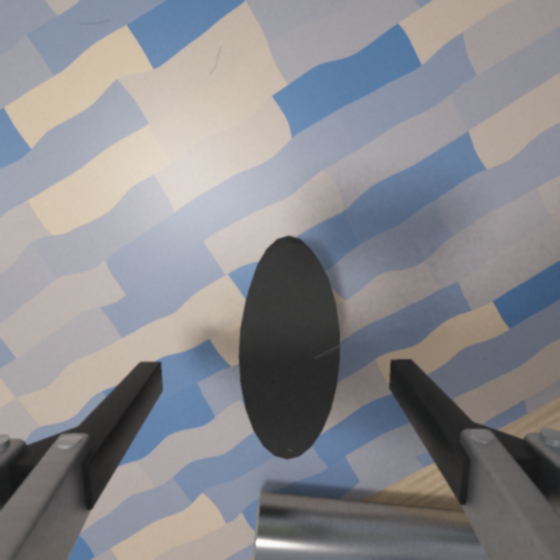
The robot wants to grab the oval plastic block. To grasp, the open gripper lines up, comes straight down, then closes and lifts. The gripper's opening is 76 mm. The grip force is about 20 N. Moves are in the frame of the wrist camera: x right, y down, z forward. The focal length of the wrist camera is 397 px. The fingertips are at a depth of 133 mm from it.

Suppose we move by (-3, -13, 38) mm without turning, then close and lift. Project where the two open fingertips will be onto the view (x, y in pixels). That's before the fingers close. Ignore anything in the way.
(182, 324) and (359, 322)

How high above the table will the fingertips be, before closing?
11 mm

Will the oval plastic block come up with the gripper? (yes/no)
yes

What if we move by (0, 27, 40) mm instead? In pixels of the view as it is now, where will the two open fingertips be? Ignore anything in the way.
(189, 417) and (364, 415)

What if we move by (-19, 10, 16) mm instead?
(123, 393) and (326, 391)
